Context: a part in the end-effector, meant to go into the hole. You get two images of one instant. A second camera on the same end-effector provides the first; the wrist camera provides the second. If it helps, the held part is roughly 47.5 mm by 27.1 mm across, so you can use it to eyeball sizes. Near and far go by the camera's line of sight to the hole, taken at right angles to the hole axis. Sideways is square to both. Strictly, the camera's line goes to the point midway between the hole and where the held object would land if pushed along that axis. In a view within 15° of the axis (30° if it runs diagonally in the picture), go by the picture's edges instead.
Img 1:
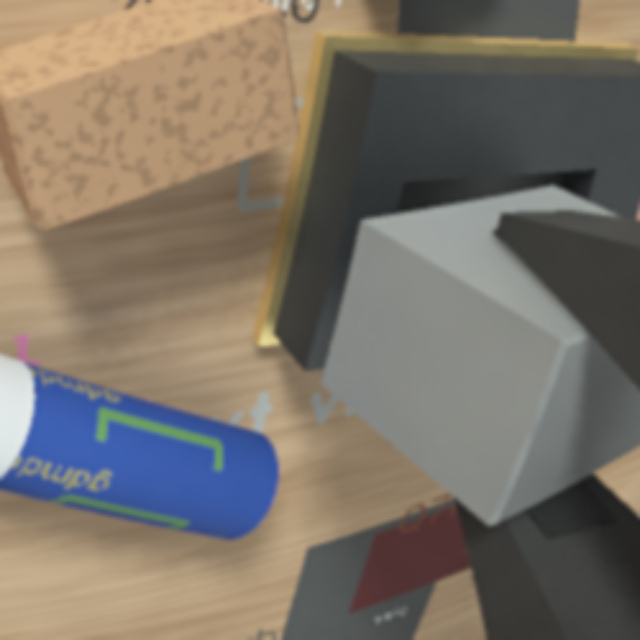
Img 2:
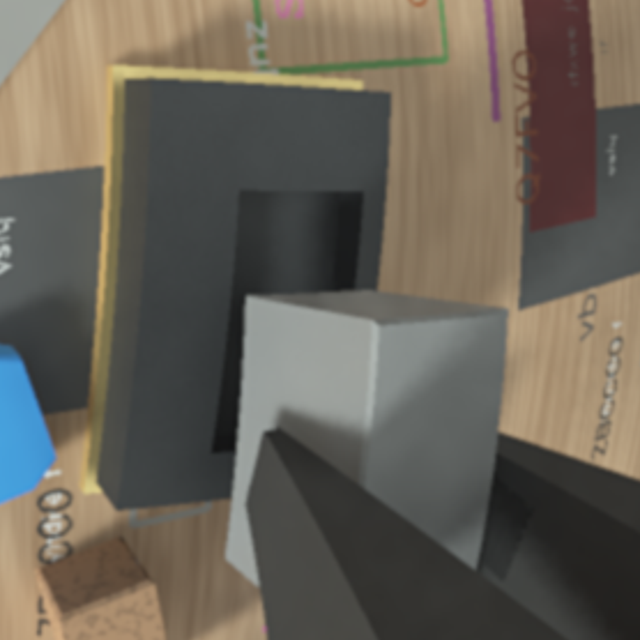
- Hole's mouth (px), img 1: (488, 250)
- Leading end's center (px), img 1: (445, 279)
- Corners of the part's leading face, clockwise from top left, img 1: (360, 222), (546, 188), (509, 322), (322, 377)
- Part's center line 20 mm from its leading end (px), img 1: (534, 333)
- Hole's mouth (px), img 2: (292, 323)
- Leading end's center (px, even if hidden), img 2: (300, 424)
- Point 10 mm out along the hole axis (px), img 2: (321, 338)
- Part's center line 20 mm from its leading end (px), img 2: (361, 451)
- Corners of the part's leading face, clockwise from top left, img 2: (247, 299), (364, 293), (342, 534), (227, 553)
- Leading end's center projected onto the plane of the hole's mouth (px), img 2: (279, 410)
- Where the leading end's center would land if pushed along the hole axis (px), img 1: (418, 257)
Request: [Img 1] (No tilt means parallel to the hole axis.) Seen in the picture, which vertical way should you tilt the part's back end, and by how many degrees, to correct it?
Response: Down, 5°
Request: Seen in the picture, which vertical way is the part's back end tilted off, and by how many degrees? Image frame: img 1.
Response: Up, 5°
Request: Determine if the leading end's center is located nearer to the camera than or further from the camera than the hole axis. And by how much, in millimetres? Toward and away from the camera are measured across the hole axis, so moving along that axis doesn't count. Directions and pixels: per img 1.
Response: 15 mm nearer
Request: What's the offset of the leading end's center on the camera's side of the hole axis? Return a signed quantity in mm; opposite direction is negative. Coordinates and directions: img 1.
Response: 15
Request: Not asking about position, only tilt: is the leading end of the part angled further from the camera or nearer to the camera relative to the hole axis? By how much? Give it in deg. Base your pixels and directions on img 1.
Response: 6 deg nearer
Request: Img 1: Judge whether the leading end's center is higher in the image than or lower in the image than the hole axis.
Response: Lower
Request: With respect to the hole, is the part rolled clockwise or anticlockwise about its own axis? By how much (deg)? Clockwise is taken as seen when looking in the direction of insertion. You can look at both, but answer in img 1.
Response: 0 deg
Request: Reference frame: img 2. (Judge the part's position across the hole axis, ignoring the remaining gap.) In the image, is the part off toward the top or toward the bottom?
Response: Bottom
